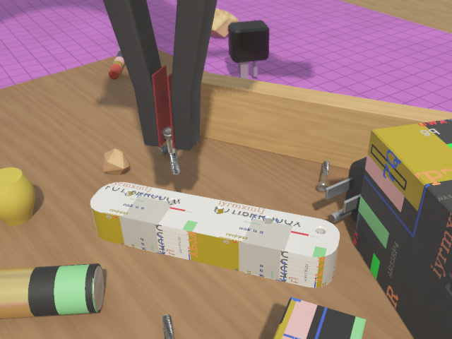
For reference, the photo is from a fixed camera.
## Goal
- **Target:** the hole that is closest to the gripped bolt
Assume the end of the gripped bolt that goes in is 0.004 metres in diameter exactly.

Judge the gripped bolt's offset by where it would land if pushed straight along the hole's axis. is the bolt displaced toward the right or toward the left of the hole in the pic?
toward the right
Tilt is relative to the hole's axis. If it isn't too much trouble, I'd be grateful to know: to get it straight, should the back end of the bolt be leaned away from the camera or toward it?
Away
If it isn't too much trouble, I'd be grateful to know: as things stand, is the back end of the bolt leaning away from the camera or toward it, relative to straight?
Toward
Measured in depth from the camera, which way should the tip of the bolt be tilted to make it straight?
Toward the camera
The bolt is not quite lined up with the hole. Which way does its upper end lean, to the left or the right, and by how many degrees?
To the left, 3°
